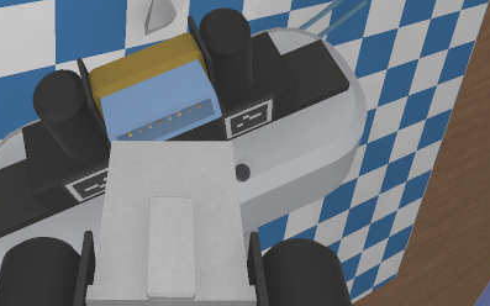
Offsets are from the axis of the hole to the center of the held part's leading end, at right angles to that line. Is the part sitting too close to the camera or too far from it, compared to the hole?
Too close
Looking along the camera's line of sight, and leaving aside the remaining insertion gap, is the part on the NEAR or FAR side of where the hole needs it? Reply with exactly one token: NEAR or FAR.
NEAR
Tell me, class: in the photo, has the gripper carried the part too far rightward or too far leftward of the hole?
It has carried it too far leftward.
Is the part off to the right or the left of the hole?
It's off to the left.
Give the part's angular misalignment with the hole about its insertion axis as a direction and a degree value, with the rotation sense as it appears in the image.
clockwise 14.5 deg
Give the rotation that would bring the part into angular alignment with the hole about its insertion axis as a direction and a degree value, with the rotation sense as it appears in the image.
anticlockwise 14.5 deg
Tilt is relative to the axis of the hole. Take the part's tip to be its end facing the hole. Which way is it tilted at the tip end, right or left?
right
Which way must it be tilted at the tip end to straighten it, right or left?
left
